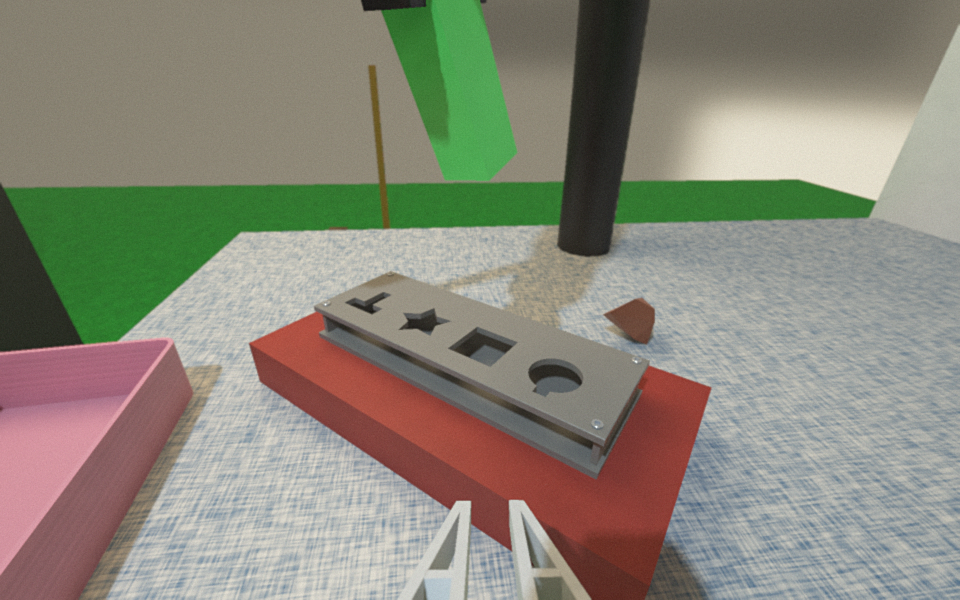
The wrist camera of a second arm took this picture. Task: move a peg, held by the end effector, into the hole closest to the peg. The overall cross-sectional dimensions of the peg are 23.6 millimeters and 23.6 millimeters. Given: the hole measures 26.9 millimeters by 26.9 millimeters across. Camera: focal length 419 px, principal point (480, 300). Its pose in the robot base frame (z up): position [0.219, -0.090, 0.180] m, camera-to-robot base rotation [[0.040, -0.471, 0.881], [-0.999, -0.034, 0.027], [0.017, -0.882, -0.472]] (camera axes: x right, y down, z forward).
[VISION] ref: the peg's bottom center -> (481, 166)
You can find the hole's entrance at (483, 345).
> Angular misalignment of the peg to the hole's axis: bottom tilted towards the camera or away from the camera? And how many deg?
Away, 13 degrees
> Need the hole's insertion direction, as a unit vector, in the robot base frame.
[0.00, 0.00, -1.00]
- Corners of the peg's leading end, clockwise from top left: (444, 180), (473, 154), (517, 152), (489, 180)
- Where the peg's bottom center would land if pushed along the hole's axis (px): (477, 343)
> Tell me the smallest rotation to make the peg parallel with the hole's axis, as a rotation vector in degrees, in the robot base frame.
[17, 13, 0]
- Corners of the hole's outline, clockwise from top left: (447, 348), (477, 326), (518, 342), (490, 367)
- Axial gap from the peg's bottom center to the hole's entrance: 91.6 mm
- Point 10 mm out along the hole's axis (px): (483, 329)
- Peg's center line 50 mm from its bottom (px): (440, 37)
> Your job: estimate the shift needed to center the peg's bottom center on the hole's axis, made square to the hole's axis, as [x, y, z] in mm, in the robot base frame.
[-1.6, -3.0, 0.0]
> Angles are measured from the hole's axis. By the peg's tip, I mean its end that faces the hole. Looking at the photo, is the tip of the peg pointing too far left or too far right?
It's pointing too far right.
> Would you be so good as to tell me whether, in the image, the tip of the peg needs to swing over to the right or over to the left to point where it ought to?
It needs to swing 18° over to the left.
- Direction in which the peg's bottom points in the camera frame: [0.29, 0.73, 0.62]
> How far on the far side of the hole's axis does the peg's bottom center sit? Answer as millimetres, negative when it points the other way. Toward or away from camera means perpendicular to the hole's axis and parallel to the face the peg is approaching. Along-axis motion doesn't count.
1.7
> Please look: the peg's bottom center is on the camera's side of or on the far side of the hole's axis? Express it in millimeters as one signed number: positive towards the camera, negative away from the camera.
-1.7
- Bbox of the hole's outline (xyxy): [447, 326, 518, 367]
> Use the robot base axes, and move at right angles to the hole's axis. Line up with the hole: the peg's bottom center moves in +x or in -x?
-x
